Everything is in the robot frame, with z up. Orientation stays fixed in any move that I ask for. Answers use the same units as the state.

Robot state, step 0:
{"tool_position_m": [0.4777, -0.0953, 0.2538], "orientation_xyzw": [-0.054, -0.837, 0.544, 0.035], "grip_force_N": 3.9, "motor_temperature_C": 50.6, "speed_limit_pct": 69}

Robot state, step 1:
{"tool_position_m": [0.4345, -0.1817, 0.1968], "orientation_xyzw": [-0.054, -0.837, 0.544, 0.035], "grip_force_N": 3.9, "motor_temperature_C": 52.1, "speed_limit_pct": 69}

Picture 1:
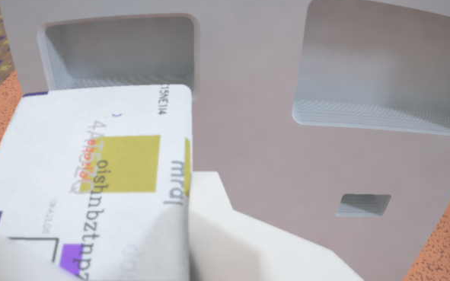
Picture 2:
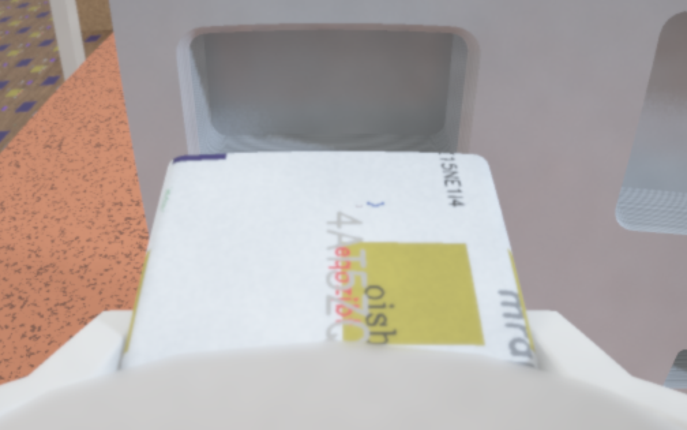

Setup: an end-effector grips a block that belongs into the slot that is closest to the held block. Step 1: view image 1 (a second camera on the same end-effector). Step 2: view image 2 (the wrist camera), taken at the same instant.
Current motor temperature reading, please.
52.1 C
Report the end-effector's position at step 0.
[0.4777, -0.0953, 0.2538]
